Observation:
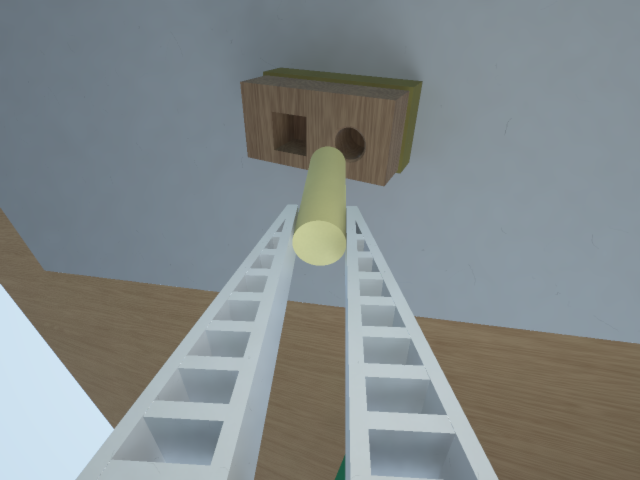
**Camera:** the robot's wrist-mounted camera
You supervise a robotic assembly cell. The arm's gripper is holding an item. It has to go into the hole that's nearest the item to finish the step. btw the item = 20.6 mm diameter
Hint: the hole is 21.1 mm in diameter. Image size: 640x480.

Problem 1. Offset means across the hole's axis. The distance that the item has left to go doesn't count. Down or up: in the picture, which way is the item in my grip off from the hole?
down
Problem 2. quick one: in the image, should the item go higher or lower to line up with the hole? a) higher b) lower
a
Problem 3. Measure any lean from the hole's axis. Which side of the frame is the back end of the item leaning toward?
Right
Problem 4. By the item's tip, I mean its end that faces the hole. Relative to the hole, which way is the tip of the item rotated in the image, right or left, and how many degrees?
Left, 23 degrees
